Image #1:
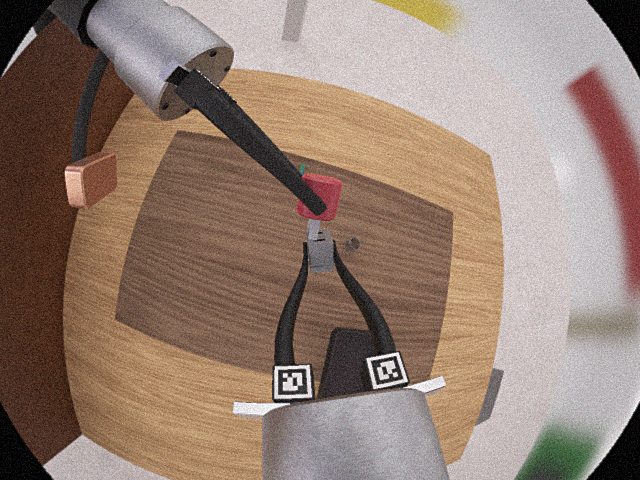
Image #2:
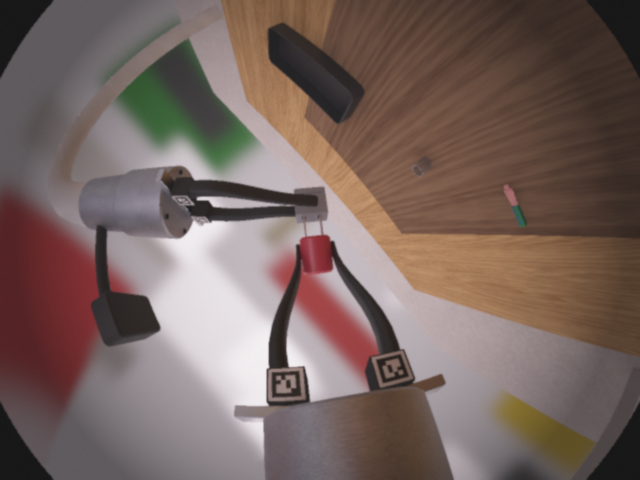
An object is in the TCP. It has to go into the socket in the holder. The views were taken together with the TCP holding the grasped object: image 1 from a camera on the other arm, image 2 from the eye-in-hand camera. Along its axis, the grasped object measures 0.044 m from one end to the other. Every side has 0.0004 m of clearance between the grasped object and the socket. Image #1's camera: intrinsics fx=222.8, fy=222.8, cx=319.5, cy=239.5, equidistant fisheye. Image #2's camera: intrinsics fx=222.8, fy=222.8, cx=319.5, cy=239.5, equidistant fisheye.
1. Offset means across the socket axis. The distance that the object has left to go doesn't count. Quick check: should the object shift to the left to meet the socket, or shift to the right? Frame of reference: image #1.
It should shift to the right.
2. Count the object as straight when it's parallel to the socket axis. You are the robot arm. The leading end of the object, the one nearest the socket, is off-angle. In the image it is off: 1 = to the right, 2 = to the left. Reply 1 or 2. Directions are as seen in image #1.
2
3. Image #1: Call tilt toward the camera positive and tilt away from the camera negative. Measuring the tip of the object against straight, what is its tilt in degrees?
+2°
